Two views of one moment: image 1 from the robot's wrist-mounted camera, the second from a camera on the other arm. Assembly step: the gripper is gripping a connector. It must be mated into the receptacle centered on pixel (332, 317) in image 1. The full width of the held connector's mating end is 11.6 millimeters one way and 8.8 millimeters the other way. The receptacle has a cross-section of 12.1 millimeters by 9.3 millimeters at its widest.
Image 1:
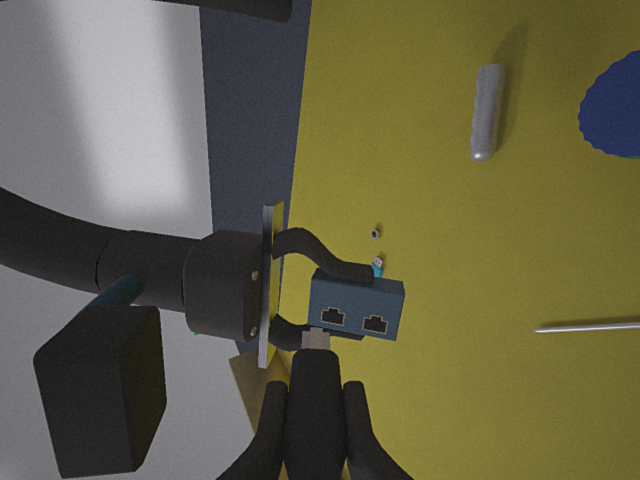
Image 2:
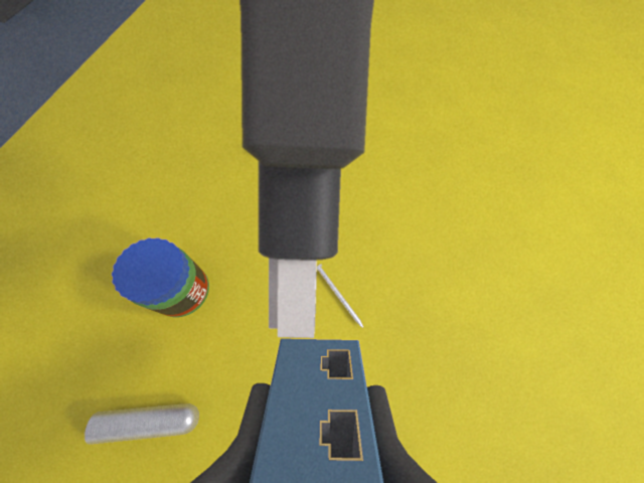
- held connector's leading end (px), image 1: (315, 337)
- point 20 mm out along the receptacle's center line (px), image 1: (326, 339)
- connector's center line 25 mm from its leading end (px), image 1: (315, 383)
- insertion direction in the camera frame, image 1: [0.19, -0.28, 0.94]
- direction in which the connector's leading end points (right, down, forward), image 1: [-0.01, -0.31, 0.95]
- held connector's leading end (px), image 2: (298, 324)
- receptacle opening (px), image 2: (344, 433)
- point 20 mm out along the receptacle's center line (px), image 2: (348, 372)
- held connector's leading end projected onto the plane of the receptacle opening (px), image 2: (299, 445)
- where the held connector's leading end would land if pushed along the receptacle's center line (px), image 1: (328, 299)
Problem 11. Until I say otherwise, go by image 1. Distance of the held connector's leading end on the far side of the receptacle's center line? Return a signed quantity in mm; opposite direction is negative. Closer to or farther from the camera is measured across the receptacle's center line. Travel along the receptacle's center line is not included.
-10
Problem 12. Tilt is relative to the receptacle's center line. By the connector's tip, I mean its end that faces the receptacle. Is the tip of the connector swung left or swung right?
It's swung left.
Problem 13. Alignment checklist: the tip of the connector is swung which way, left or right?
left
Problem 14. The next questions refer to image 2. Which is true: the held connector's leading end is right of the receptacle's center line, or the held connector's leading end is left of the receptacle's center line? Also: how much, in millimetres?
11 mm left
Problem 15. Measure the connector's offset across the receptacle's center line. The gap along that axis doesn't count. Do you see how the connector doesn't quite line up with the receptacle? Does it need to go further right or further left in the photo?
It needs to go further right.
